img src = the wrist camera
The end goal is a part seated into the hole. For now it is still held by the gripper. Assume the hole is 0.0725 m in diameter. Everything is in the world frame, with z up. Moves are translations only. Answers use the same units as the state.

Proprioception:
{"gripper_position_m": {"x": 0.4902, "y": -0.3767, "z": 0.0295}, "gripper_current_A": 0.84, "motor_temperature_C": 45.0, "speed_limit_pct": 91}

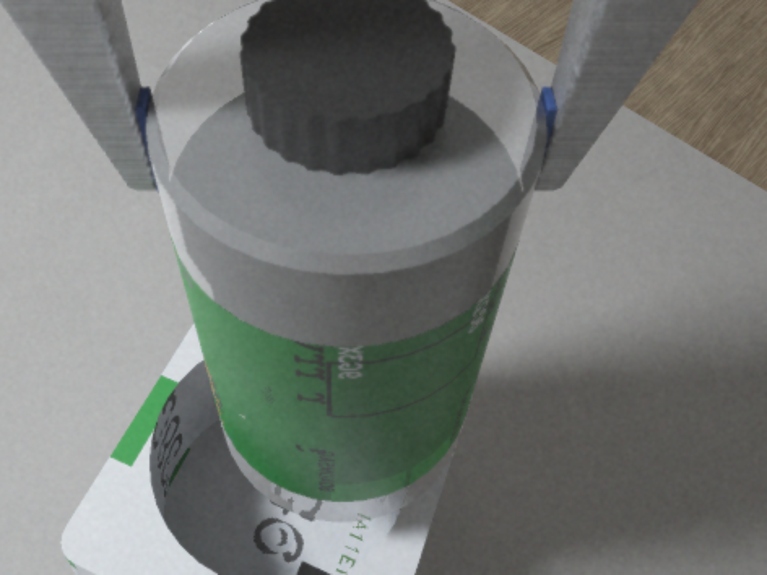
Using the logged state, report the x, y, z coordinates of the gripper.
{"x": 0.4902, "y": -0.3767, "z": 0.0295}
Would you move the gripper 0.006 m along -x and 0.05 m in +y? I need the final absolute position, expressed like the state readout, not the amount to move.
{"x": 0.4842, "y": -0.3267, "z": 0.0295}
